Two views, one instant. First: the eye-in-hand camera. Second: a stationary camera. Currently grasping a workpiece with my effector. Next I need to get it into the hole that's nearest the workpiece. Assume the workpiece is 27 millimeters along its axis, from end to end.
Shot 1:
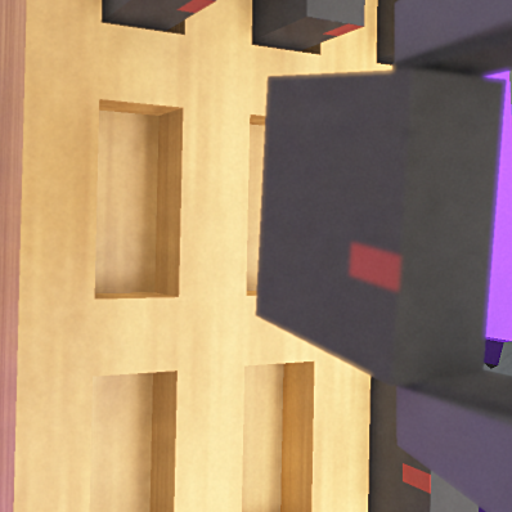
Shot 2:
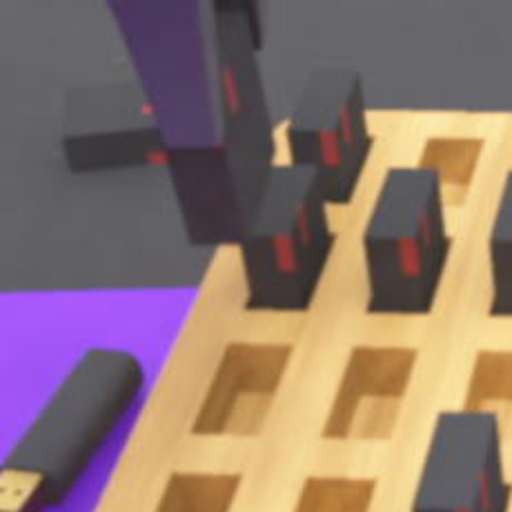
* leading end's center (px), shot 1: [301, 198]
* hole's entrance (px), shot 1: [140, 200]
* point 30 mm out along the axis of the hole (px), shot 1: [221, 193]
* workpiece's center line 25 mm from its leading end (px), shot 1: [438, 227]
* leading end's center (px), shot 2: [234, 196]
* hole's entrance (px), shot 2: [243, 388]
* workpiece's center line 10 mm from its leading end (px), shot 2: [222, 146]
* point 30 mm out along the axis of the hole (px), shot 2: [212, 241]
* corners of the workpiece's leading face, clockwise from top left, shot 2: [221, 149], [277, 149], [249, 246], [190, 245]
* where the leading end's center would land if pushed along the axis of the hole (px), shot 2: [273, 390]
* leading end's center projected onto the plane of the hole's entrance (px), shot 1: [177, 205]

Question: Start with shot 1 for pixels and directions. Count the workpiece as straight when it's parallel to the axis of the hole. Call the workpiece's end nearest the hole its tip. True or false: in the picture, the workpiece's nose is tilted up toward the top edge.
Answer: True

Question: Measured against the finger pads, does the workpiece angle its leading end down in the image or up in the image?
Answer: up

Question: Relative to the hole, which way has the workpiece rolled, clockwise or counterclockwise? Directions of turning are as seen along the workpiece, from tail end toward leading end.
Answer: counterclockwise

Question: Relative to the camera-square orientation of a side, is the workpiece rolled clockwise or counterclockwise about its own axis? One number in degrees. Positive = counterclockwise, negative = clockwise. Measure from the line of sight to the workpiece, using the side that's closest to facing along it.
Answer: 10

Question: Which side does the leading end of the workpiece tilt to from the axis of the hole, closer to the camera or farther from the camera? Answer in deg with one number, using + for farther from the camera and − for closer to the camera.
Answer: 1

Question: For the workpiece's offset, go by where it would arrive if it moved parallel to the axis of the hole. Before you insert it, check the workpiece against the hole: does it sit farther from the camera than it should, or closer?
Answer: Farther

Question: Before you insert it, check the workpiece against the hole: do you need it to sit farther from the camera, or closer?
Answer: Closer
